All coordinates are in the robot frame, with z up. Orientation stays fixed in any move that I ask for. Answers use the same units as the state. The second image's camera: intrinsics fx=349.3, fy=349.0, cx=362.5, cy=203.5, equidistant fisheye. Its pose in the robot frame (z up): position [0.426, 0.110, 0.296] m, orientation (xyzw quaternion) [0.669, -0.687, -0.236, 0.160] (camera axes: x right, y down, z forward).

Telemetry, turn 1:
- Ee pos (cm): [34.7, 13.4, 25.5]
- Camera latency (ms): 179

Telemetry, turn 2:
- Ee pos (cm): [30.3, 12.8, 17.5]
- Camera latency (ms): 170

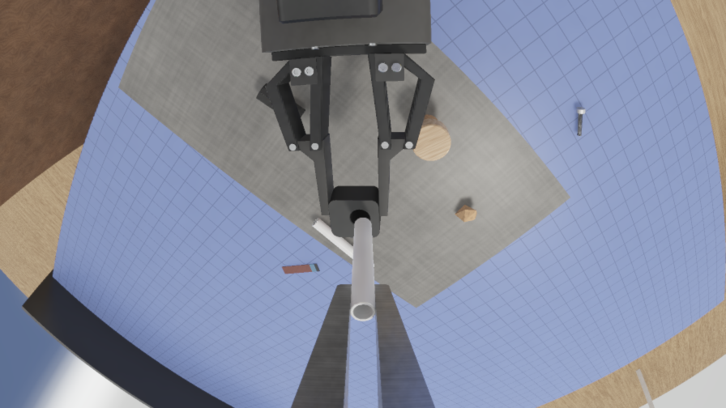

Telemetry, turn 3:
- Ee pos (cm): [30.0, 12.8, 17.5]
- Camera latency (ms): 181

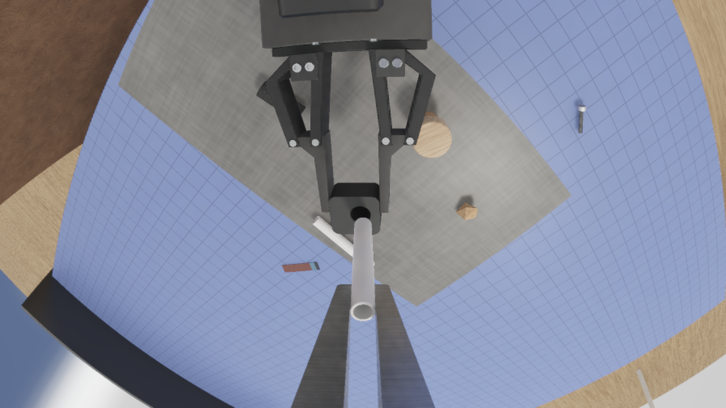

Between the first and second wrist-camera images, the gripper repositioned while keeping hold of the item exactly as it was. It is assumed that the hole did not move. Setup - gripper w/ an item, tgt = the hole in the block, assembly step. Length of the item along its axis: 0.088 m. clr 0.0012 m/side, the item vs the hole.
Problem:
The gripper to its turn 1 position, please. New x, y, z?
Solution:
[34.7, 13.4, 25.5]
